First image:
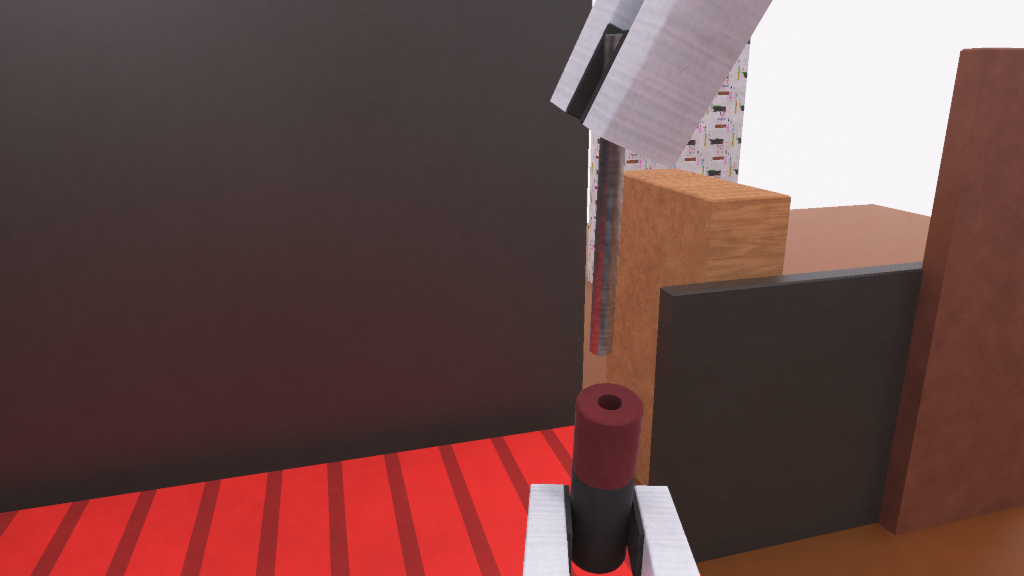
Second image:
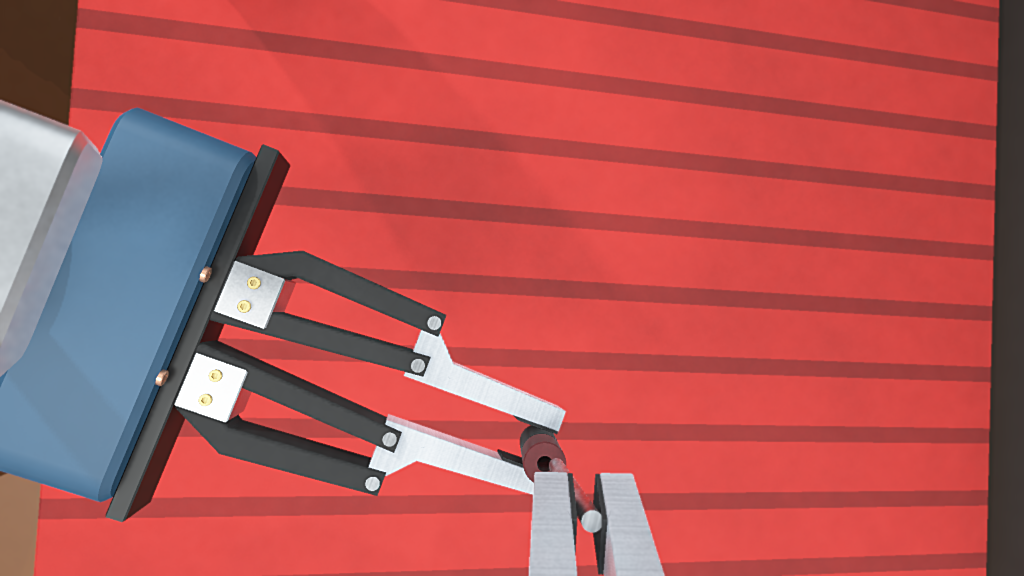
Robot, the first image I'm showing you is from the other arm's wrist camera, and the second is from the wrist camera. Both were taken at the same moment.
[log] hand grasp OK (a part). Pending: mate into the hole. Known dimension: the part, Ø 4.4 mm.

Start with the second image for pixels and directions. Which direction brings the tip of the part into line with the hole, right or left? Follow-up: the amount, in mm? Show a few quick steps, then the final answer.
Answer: Tip at [556, 465], hole at [544, 463]
Gap along the axis ≈ 11.0 mm
Pushed straight in, it lands at [553, 458]
Its miss has a component of 8.5 px right
Scale that way ≈ 3.28 px/mm
Offset = 8.5 / 3.28 = 2.6 mm
=> left, 2.6 mm
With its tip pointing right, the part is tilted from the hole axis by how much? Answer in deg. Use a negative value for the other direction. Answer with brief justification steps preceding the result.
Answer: Tip at [556, 465]
50 mm back along its center line: [586, 512]
If it were straight, that would be at [575, 511]
The difference has a component of 10.8 px right
At about 4.69 px/mm, that's 10.8 / 4.69 = 2.3 mm
Its tail end leans asin(2.3 / 50) = 3° that way, so its tip points left
=> -3
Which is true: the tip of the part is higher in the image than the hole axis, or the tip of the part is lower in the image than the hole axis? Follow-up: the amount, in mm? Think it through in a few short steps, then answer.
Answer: Tip at [556, 465], hole at [544, 463]
Gap along the axis ≈ 11.0 mm
Pushed straight in, it lands at [553, 458]
Its miss has a component of 5.2 px up in the image
Scale that way ≈ 3.35 px/mm
Offset = 5.2 / 3.35 = 1.6 mm
=> higher, 1.6 mm
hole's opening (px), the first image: [609, 402]
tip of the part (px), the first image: [600, 349]
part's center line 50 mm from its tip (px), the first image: [616, 80]
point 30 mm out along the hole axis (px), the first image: [622, 265]
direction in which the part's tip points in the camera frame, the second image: [-0.07, 0.08, 0.99]
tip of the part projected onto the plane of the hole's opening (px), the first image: [597, 396]
